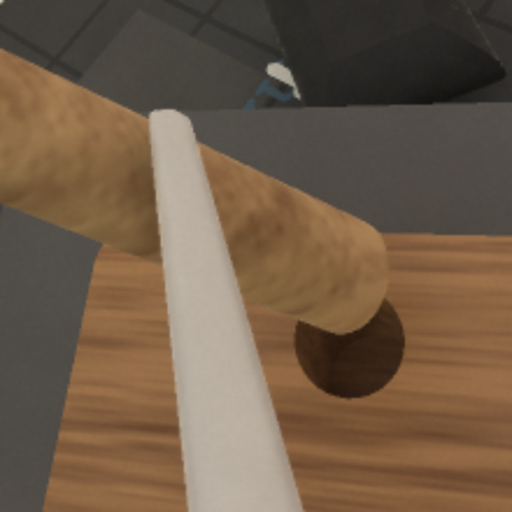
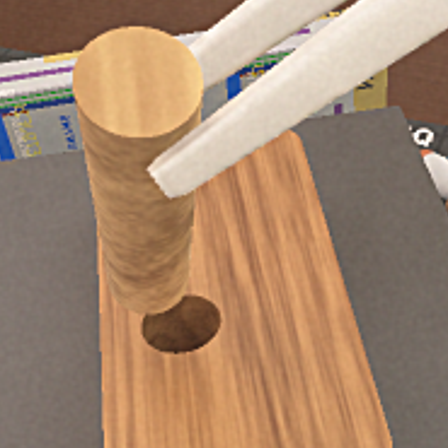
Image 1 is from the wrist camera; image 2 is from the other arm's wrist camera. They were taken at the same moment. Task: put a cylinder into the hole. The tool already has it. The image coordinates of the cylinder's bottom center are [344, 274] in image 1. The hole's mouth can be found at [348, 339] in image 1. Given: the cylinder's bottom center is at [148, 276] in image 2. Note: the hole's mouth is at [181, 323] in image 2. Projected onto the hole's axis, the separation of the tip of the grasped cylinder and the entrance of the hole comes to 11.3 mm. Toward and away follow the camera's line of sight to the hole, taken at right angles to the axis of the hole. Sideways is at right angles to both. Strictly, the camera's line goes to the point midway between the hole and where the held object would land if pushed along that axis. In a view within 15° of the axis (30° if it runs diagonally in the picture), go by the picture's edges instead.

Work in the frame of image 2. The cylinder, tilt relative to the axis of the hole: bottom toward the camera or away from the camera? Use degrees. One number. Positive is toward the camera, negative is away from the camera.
-27
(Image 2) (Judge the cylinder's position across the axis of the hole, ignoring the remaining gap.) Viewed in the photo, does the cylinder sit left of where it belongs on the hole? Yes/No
Yes
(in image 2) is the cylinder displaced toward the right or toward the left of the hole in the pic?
toward the left
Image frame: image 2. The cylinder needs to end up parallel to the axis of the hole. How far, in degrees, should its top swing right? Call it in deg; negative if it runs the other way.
-4
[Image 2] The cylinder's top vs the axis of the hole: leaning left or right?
right
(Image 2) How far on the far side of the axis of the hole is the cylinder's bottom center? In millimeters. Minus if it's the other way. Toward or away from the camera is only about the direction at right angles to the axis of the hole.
+2
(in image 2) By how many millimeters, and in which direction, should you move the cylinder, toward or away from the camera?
2 mm toward the camera
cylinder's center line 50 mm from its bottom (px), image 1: [30, 138]
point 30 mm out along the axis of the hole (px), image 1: [288, 239]
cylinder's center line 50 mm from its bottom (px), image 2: [141, 145]
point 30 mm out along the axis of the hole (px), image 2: [154, 198]
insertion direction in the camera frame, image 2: [0.02, 0.71, 0.70]
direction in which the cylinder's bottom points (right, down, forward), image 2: [-0.18, 0.34, 0.92]
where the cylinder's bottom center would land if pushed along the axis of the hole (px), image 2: [159, 319]
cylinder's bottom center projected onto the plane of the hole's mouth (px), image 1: [363, 309]
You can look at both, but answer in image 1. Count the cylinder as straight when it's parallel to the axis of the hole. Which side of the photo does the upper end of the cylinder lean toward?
The left.
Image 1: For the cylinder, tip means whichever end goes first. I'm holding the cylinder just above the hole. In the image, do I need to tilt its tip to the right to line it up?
No
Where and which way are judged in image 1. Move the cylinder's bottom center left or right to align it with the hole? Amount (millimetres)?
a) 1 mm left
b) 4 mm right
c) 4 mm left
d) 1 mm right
c
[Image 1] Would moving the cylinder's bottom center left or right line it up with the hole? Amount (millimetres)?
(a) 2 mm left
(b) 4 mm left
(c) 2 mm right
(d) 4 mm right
b
